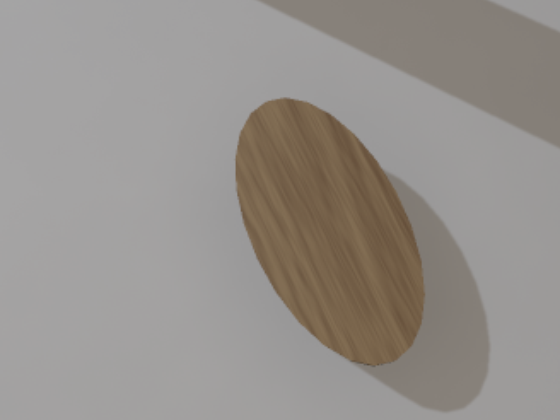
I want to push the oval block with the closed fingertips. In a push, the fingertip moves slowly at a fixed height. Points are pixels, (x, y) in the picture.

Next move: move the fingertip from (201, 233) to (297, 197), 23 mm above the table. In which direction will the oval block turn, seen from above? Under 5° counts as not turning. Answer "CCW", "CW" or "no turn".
CW
